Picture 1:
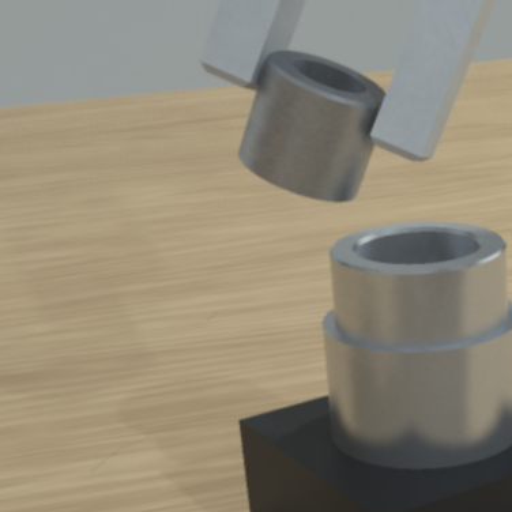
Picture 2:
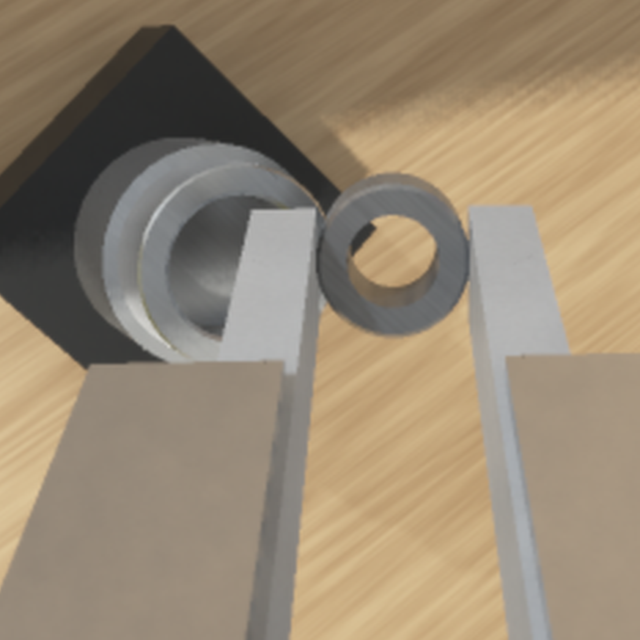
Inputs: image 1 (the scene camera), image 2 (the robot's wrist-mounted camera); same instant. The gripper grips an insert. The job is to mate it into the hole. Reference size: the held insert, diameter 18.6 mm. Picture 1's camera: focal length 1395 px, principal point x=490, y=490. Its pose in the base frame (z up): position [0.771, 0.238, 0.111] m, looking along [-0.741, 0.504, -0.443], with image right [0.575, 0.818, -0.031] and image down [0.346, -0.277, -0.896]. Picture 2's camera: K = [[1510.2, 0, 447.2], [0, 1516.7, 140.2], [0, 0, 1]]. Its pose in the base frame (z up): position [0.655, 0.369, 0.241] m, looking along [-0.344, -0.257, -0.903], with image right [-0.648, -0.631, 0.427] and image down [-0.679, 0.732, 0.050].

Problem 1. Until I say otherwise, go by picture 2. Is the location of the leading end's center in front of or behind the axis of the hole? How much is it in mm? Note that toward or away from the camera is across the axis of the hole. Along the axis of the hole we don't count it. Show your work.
Picture 2: leading end at x=392, y=244, hole at x=240, y=267
Picture 1: leading end at x=298, y=172, hole at x=417, y=244
Let g be the gap along the axis, d the offset away from picture 2's camera, and s the offset downward in picture 2
s ≈ -9.2 mm
In picture 2 it looks 16.9 mm out along the axis: 0.33 g + 0.94 d + 0.07 s = 16.9
In picture 1 it looks 11.4 mm out along the axis: 0.96 g + 0.16 d + 0.23 s = 11.4
Solving: g = 11.7 mm, d = 14.6 mm
=> 14.6 mm behind

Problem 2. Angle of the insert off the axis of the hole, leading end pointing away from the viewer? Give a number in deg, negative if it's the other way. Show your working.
Leading end at x=392, y=244
10 mm back along its center line: x=393, y=255
If it were straight, that would be at x=424, y=253
The difference has a component of 26.6 px toward the viewer
At about 7.37 px/mm, that's 26.6 / 7.37 = 3.6 mm
Its rear end leans asin(3.6 / 10) = 21° that way, so its leading end points away from the viewer
=> +21

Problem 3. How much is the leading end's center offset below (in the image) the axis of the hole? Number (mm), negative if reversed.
-9.2

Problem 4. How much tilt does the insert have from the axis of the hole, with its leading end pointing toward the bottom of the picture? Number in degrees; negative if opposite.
-9
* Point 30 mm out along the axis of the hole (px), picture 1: x=406, y=41
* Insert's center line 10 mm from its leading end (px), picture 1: x=318, y=110
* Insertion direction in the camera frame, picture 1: [0.03, 0.90, 0.44]
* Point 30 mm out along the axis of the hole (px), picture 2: x=320, y=300
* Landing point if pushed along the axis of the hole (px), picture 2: x=359, y=234
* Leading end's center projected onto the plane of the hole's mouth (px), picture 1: x=305, y=248
